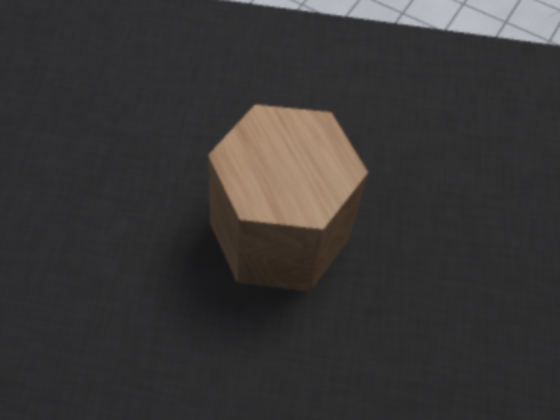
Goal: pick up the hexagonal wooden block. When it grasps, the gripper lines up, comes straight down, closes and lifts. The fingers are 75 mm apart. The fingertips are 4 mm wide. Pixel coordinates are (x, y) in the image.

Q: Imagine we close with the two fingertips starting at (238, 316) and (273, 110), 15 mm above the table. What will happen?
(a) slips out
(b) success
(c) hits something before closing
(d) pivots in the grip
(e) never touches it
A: b
